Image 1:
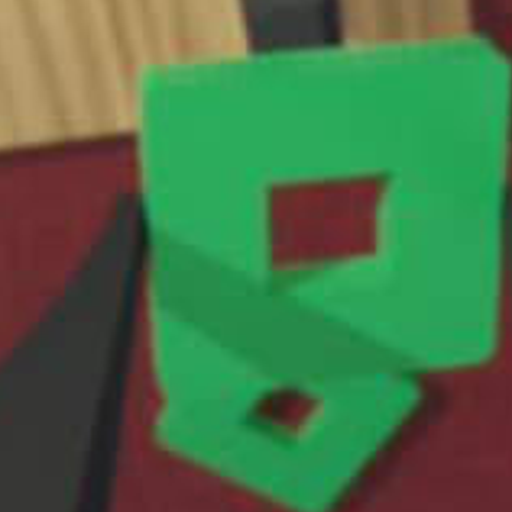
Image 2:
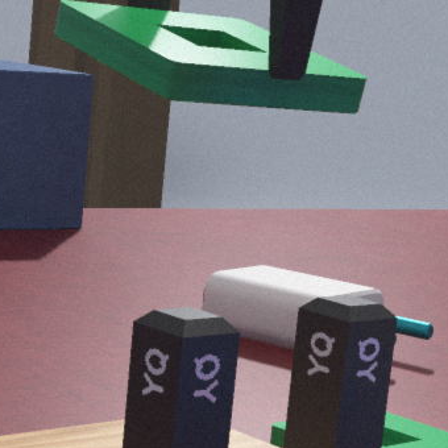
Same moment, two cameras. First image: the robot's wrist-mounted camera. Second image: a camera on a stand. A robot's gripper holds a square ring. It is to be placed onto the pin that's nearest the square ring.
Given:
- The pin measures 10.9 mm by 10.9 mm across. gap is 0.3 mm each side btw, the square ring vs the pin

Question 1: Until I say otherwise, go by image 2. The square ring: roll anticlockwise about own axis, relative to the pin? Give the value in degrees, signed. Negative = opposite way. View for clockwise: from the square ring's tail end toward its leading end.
-8
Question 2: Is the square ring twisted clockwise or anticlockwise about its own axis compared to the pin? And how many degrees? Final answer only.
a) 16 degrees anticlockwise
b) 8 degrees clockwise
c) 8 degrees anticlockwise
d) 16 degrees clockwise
b
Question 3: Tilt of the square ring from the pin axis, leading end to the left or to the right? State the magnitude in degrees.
7 degrees left
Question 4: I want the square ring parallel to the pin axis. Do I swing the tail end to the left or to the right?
Left
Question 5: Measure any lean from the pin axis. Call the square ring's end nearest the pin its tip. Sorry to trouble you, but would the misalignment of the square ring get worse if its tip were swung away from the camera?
Yes
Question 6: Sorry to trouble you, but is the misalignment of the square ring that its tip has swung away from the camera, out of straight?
Yes
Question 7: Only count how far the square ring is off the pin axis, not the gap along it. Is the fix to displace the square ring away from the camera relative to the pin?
Yes
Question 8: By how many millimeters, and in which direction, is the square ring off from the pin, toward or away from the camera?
3.5 mm toward the camera
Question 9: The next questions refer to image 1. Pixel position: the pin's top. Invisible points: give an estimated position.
(292, 36)
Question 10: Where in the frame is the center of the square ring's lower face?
(318, 208)
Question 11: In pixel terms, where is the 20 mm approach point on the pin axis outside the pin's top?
(292, 114)
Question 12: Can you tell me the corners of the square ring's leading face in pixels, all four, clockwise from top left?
(134, 64), (492, 33), (476, 332), (156, 372)
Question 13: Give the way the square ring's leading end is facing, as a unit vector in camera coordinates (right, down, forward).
[-0.21, -0.46, 0.86]
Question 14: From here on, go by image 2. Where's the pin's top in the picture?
(187, 313)
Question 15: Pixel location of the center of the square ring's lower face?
(203, 74)
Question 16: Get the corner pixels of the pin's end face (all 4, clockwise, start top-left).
(153, 309), (190, 306), (222, 316), (185, 319)
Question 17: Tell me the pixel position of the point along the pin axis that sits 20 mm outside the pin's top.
(201, 174)
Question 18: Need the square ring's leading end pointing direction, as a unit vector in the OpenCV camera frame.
[-0.20, 0.92, 0.35]
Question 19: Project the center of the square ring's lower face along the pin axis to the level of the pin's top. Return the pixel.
(180, 317)
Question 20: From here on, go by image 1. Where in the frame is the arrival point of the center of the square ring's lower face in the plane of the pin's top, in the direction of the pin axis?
(313, 59)
